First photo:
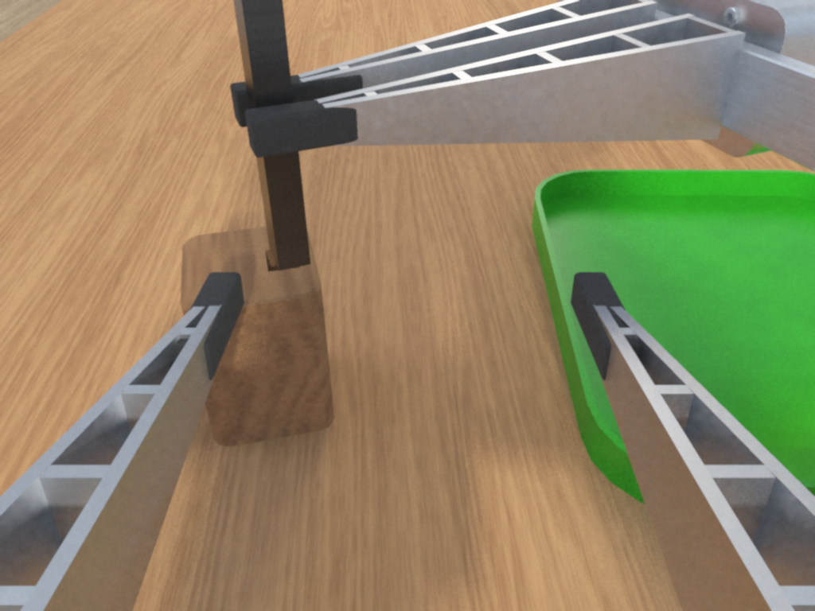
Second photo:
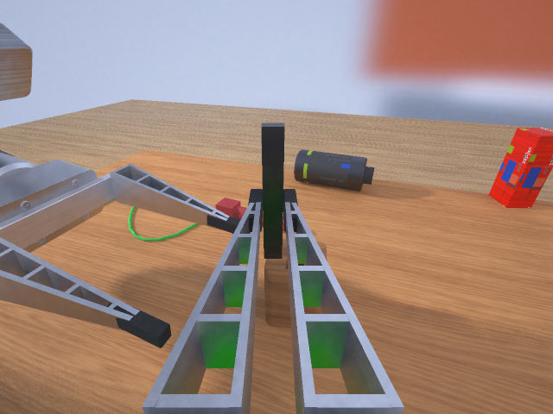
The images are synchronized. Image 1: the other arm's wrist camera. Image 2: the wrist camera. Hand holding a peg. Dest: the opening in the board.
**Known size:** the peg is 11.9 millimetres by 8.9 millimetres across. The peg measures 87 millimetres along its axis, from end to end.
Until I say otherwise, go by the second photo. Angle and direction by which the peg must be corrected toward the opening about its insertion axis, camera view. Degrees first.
8° clockwise
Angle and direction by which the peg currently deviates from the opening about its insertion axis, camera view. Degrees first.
8° counterclockwise
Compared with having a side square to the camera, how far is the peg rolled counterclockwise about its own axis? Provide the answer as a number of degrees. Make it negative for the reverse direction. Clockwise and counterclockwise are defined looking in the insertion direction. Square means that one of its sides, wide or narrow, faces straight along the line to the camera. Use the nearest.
0
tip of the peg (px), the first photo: (289, 256)
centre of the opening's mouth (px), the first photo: (282, 258)
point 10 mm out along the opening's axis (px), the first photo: (278, 230)
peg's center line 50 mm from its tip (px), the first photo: (267, 78)
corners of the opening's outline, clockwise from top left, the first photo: (264, 250), (295, 246), (299, 267), (268, 271)
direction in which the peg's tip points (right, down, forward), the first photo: [0.01, 0.81, 0.59]
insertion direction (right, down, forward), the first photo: [0.01, 0.81, 0.59]
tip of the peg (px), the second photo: (273, 254)
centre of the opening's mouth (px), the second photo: (294, 265)
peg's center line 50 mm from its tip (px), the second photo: (273, 187)
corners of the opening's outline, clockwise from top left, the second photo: (286, 259), (304, 261), (303, 270), (285, 268)
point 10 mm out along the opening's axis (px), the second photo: (295, 253)
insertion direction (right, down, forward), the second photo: [0.00, 0.87, 0.49]
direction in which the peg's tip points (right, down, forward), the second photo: [0.00, 0.87, 0.49]
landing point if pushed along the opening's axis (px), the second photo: (273, 264)
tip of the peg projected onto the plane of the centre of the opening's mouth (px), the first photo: (293, 284)
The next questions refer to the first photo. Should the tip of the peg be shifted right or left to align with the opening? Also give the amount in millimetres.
left, 2 mm
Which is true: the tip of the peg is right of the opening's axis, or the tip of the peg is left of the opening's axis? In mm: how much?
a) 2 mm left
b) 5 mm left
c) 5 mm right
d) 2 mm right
d
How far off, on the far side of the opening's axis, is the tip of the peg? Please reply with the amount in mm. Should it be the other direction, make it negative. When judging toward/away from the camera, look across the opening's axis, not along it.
-15
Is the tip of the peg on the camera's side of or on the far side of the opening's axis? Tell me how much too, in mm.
camera's side, 15 mm
